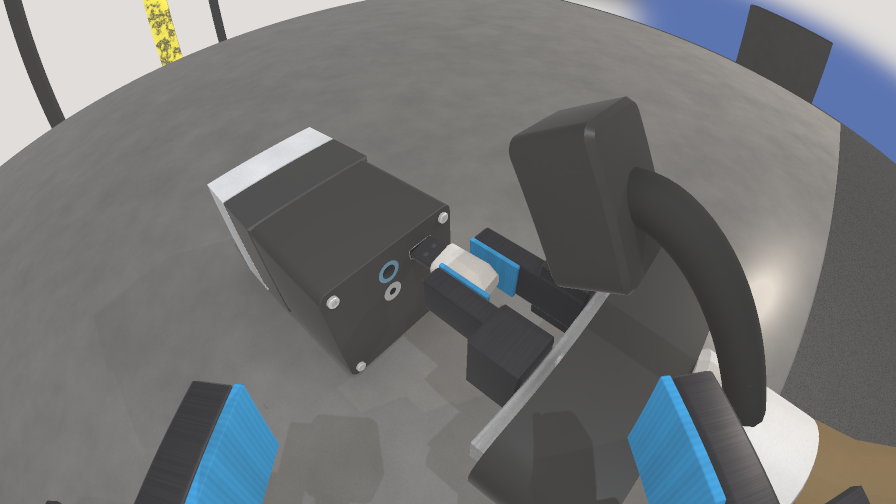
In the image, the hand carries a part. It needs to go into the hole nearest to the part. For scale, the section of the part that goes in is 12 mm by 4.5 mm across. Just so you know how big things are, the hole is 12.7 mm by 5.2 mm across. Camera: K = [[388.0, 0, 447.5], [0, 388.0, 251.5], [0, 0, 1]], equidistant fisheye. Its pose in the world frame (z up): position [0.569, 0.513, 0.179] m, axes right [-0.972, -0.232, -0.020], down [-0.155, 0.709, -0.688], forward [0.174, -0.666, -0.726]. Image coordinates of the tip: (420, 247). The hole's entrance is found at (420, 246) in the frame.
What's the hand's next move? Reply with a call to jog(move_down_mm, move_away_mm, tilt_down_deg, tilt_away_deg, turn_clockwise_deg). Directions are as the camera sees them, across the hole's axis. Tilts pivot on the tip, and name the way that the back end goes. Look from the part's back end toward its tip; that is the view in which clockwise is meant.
jog(0.1, 0.3, 2, -1, 10)

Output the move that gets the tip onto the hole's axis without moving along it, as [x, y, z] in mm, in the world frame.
[0.0, -0.1, -0.3]

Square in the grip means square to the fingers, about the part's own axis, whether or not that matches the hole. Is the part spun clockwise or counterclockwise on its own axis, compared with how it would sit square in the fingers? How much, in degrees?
counterclockwise, 10°

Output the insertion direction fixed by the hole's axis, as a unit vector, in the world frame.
[0.88, -0.47, 0.00]

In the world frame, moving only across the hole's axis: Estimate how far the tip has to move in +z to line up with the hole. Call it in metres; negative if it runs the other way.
0.000

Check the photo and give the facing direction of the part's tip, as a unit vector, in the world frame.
[0.90, -0.44, 0.00]

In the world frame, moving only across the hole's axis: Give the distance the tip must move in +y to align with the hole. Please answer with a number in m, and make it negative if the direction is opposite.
0.000

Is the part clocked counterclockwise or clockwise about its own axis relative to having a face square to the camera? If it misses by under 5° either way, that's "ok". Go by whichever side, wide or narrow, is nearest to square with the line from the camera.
clockwise

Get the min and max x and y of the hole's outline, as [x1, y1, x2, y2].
[409, 234, 430, 259]

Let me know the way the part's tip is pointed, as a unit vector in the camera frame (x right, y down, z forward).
[-0.77, -0.45, 0.45]

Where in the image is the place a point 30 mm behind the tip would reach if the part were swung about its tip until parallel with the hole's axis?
(475, 282)

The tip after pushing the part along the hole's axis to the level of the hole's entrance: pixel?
(420, 246)

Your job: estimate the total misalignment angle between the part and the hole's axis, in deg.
2°
